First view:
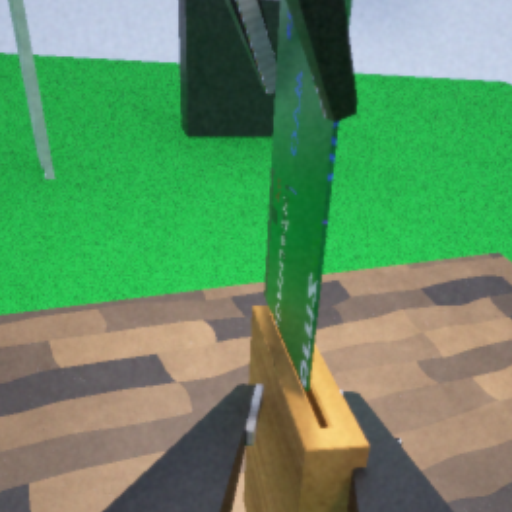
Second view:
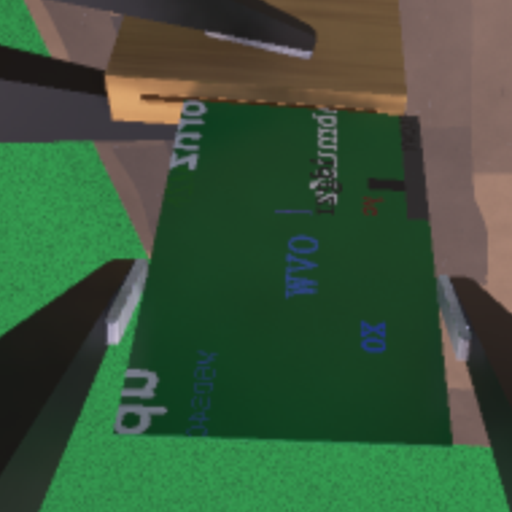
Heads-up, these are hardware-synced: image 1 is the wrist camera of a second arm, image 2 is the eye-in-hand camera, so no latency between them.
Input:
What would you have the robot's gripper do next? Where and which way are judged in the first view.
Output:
Move the held card 3.6 mm right and 9.3 mm toward the camera. Then push it straight in.
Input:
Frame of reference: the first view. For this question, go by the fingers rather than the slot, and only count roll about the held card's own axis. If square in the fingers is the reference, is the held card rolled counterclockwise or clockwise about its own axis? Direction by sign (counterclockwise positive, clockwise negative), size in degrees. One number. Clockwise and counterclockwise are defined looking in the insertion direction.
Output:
0
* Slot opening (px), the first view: [296, 360]
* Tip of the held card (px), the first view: [283, 336]
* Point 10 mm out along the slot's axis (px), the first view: [299, 320]
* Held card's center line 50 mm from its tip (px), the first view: [300, 107]
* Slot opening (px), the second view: [259, 106]
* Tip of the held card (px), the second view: [302, 109]
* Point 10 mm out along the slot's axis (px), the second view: [256, 134]
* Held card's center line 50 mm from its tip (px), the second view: [294, 272]
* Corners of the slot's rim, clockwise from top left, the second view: [141, 95], [375, 111], [374, 117], [142, 101]
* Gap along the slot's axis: 1.6 mm
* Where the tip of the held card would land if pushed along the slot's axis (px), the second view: [302, 104]
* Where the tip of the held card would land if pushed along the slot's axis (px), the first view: [282, 342]
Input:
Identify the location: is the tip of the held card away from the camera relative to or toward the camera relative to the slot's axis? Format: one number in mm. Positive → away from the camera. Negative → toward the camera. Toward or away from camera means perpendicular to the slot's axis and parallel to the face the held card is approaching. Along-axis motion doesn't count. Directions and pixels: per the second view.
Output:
-1.8
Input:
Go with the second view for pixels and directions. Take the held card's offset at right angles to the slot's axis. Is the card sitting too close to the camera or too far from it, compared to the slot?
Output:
Too close
